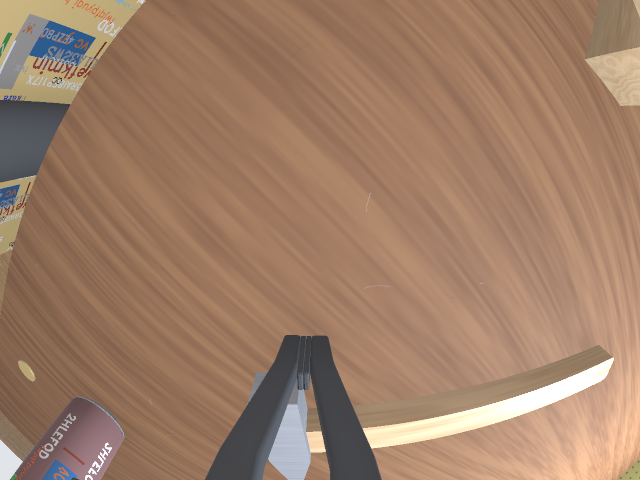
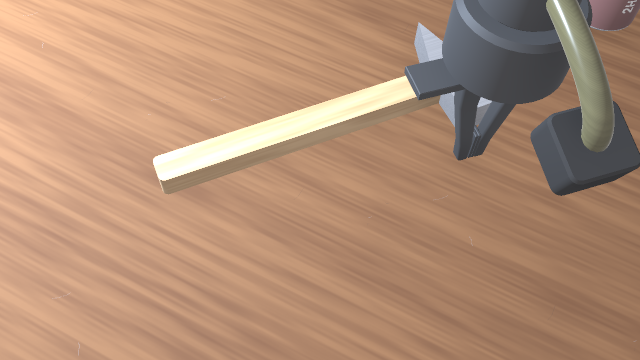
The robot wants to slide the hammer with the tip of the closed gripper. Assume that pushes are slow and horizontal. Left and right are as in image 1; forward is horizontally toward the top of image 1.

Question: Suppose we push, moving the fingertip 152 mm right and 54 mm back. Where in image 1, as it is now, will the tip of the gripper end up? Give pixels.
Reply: (539, 390)

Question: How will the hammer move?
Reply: It slides, and turns clockwise by about 10° (seen from above).

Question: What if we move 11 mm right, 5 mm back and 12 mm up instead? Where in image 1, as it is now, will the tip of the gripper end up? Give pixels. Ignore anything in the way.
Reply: (330, 370)

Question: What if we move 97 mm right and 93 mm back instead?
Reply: (454, 443)
